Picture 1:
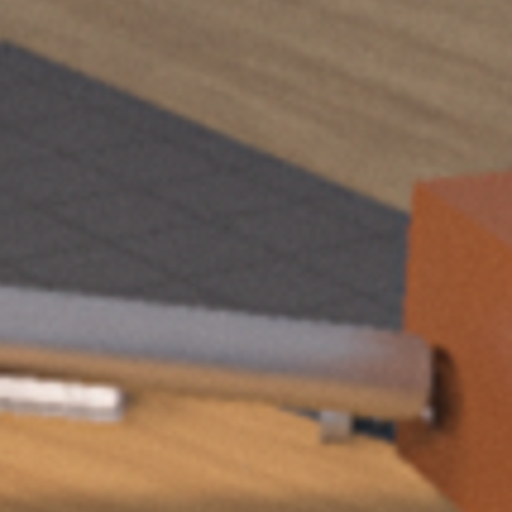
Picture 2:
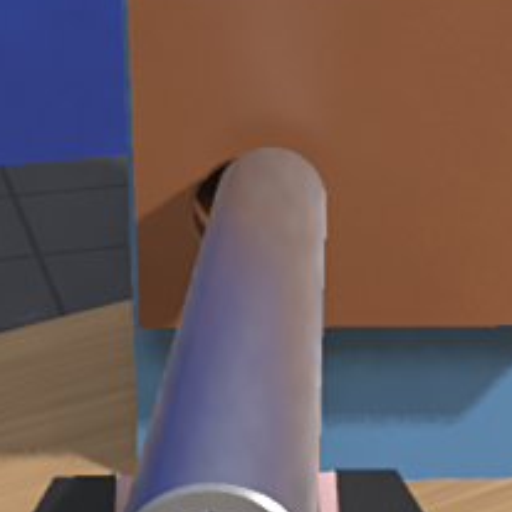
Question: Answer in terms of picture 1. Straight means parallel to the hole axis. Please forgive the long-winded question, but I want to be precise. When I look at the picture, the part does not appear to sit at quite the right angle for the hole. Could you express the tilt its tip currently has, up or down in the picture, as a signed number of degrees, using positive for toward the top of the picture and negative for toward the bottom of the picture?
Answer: -11°

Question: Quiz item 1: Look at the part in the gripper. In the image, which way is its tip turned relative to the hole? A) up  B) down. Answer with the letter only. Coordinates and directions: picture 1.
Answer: B

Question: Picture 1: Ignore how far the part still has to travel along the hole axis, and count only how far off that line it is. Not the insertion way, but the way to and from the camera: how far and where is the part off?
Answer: 4.3 mm too close to the camera

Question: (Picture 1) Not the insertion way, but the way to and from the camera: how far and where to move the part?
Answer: 4.3 mm farther from the camera

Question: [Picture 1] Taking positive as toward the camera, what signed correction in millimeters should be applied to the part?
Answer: -4.3 mm

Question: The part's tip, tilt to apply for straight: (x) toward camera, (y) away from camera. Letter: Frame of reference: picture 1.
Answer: x

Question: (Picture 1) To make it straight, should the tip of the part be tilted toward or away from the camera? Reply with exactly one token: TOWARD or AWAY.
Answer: TOWARD

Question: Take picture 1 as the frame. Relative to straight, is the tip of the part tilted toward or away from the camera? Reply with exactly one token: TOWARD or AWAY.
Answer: AWAY

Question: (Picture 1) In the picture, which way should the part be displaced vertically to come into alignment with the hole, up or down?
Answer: Down

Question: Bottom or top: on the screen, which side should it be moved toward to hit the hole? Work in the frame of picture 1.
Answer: bottom

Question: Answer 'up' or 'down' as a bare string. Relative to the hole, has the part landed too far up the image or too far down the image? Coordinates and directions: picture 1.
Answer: up
